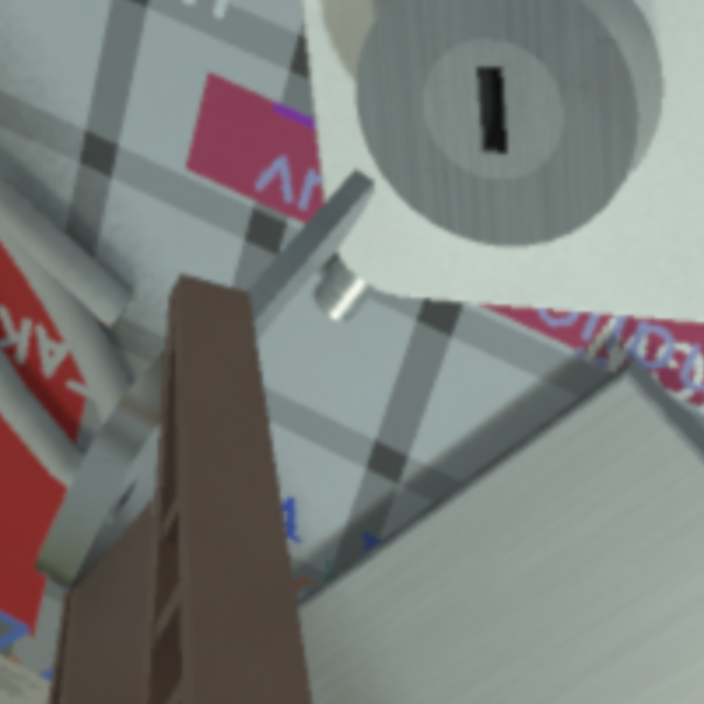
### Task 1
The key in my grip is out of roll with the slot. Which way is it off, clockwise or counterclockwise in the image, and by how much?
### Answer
Clockwise, by 32°.
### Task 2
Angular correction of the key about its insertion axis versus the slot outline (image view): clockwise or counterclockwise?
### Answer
counterclockwise
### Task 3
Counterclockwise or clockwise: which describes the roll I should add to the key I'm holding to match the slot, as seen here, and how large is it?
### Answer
Counterclockwise, 32°.
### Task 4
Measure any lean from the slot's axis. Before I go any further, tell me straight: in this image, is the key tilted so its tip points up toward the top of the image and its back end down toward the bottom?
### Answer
Yes
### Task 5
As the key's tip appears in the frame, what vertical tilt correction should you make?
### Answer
Tip tilted down
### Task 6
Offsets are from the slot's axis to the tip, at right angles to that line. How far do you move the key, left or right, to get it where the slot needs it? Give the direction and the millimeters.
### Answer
4.6 mm right
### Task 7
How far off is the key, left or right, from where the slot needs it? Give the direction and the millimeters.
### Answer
4.6 mm left
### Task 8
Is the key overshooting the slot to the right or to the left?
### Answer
left
